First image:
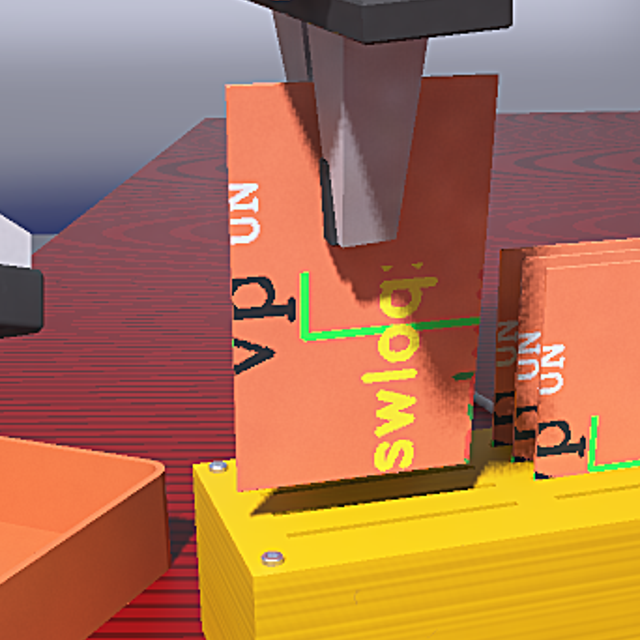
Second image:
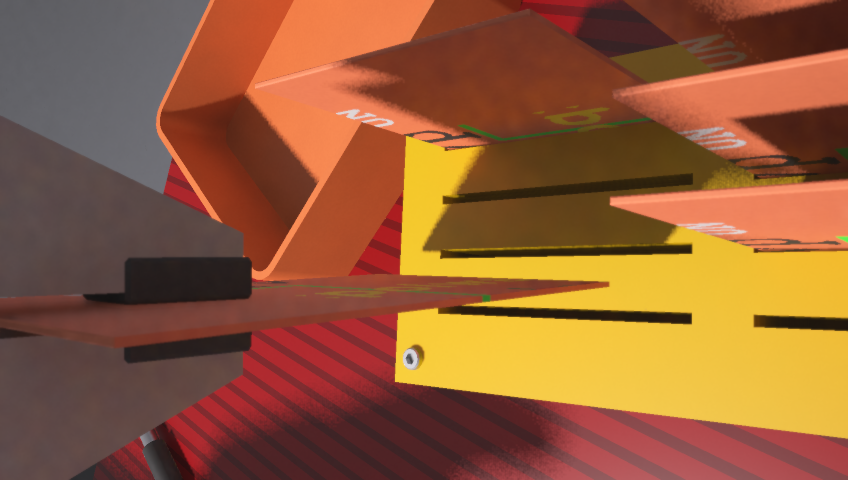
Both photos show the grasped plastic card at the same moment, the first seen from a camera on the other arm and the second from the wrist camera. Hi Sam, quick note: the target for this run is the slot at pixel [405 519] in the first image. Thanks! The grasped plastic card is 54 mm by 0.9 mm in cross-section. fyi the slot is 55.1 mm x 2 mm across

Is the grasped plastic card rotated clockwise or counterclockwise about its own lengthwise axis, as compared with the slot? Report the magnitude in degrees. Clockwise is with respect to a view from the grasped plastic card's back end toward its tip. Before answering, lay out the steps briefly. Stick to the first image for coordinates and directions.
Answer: Across its tip, its midline runs from [243, 491] to [462, 463]
Matched to the slot, that would run from [244, 492] to [461, 462]
So it's rolled about 1° clockwise
So: 1° clockwise
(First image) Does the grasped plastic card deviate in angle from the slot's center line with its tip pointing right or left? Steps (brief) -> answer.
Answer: Tip at [355, 477]
50 mm back along its center line: [361, 262]
If it were straight, that would be at [354, 255]
The difference has a component of 7.0 px right
At about 4.85 px/mm, that's 7.0 / 4.85 = 1.4 mm
Its back end leans asin(1.4 / 50) = 2° that way, so its tip points left
So: Left
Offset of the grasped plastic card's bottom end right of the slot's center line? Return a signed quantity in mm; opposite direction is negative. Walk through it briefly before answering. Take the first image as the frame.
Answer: Tip at [355, 477], slot at [405, 519]
Gap along the axis ≈ 9.3 mm
Pushed straight in, it lands at [355, 514]
Its miss has a component of 49.6 px left
Scale that way ≈ 4.44 px/mm
Offset = 49.6 / 4.44 = 11.2 mm
So: -11.2
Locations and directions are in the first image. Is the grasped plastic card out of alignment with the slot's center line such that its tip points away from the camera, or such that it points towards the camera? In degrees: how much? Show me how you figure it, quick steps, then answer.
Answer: Tip at [355, 477]
50 mm back along its center line: [361, 262]
If it were straight, that would be at [354, 255]
The difference has a component of 5.4 px towards the camera
At about 0.99 px/mm, that's 5.4 / 0.99 = 5.5 mm
Its back end leans asin(5.5 / 50) = 6° that way, so its tip points away from the camera
So: 6° away
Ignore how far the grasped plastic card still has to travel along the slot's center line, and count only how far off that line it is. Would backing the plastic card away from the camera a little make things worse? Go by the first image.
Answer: Yes
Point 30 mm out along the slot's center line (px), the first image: [406, 392]
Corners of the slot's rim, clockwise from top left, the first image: [287, 533], [513, 501], [517, 505], [289, 537]
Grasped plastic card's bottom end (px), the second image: [480, 279]
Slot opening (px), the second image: [549, 313]
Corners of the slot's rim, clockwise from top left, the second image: [439, 304], [689, 312], [689, 324], [439, 313]
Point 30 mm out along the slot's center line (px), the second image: [452, 308]
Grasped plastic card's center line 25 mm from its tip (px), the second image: [390, 287]
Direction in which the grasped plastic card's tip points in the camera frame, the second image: [0.66, -0.01, 0.76]
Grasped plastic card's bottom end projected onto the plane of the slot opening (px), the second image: [507, 282]
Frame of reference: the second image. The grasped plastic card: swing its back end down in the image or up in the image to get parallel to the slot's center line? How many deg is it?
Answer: 6° up
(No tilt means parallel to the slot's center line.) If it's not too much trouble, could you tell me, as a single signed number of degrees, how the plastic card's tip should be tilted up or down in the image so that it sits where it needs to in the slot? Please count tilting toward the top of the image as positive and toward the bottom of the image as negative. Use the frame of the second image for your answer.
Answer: -6°
